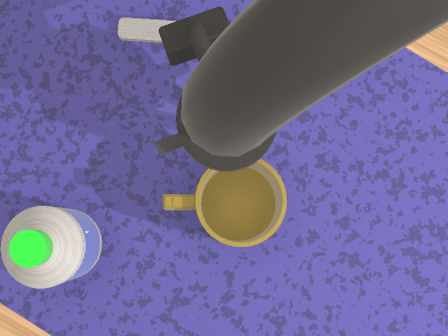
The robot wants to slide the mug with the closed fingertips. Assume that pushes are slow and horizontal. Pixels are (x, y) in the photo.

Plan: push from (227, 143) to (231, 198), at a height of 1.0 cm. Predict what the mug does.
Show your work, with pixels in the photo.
In the photo, it goes mostly down.
The center of mass is at (232, 202).
The push's line passes through the center of mass.
Pushing down, through the center of mass, slides it with almost no turn.
Answer: It slides along with almost no turn.
